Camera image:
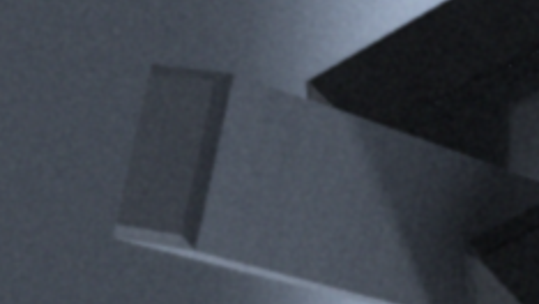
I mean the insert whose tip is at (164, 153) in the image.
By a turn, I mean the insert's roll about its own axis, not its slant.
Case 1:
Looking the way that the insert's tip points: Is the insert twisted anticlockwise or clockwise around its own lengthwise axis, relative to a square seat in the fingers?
clockwise
